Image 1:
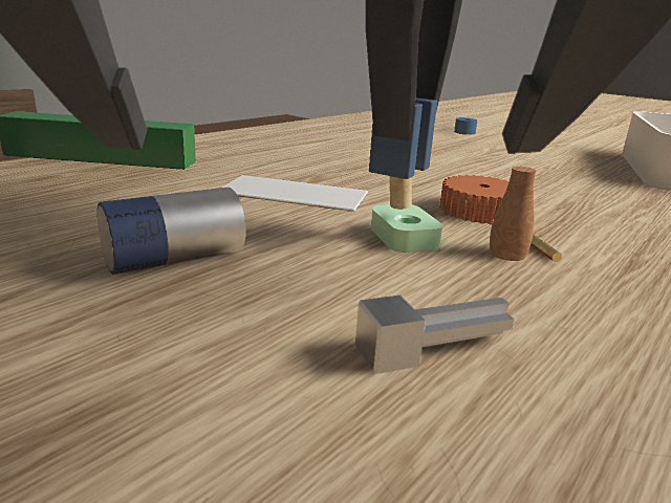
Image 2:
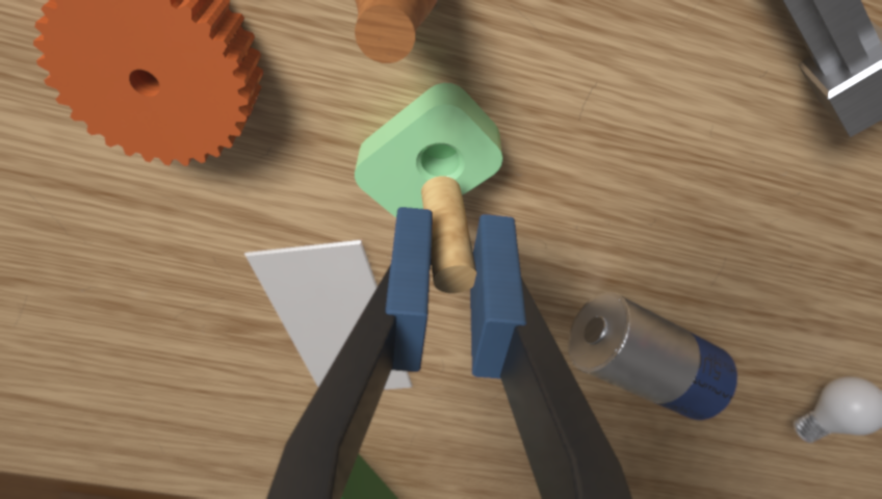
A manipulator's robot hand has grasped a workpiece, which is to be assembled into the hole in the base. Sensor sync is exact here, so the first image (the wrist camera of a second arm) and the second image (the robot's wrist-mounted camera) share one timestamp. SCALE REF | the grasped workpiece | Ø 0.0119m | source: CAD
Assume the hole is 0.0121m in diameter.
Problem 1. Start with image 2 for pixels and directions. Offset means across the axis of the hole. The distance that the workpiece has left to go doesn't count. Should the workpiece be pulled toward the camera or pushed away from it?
pulled

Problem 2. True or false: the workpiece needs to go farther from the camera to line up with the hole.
False

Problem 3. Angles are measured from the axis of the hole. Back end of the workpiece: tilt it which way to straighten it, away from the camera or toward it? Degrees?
Toward the camera, 5°

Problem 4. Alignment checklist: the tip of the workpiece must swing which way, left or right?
right

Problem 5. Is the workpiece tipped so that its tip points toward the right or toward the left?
Its tip points toward the left.

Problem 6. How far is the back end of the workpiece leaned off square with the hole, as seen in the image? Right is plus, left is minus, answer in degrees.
8°
